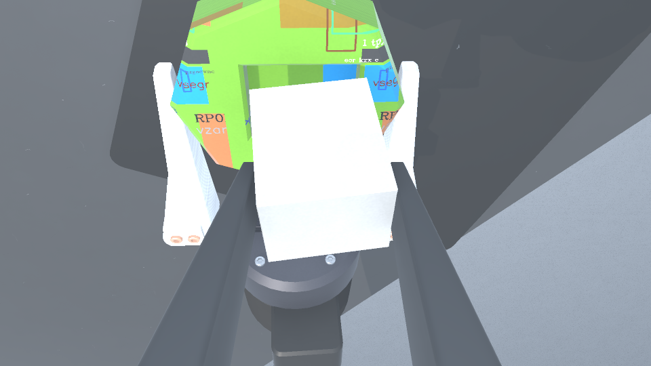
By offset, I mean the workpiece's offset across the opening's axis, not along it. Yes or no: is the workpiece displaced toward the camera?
Yes

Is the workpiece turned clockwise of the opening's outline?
No.

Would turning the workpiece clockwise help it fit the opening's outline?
Yes.

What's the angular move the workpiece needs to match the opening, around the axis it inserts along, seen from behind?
2 degrees clockwise

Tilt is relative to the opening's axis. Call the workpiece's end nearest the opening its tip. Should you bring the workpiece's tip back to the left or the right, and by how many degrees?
The right, 5°

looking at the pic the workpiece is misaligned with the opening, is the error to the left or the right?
to the right

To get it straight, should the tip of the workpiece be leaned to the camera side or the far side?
Lean it 5° to the far side.
